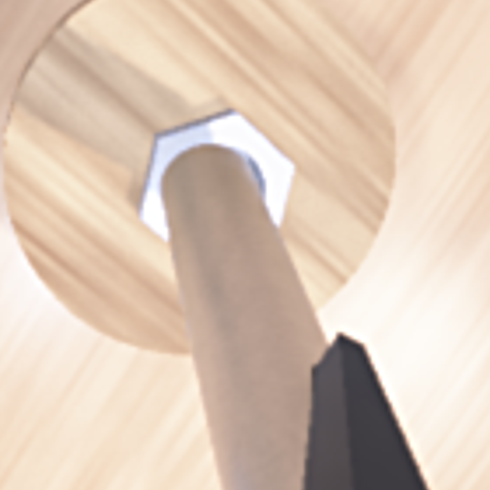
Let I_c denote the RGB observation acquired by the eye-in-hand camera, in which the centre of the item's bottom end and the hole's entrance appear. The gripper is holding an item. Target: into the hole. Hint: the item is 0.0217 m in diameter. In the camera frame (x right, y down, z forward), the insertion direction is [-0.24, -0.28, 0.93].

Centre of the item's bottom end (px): (207,189)
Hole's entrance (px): (218,192)
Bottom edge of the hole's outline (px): (219,239)
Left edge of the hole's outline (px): (170,195)
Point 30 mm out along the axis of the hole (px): (246,226)

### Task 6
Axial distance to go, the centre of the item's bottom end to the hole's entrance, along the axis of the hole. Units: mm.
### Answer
Unclear from this far: roughly 0 to 21 mm. A closer look would settle it.
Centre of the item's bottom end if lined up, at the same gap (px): (230,206)
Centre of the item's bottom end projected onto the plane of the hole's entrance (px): (197,175)

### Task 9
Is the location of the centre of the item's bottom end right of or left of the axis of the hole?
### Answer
Left

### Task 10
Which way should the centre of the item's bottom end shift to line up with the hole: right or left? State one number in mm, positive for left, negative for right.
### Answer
-5.1

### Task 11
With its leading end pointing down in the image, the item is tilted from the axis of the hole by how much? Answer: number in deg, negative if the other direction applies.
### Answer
-8.5

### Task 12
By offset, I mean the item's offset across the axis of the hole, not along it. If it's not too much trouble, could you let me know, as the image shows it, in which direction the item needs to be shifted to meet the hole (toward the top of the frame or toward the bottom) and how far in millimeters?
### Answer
Toward the bottom of the frame, 4.3 mm

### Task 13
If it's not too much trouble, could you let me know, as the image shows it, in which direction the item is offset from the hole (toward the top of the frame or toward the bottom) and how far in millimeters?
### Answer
Toward the top of the frame, 4.3 mm

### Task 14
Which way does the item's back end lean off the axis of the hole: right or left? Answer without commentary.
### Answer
Left

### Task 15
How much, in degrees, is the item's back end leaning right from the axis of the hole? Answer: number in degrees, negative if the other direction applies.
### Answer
-3.6
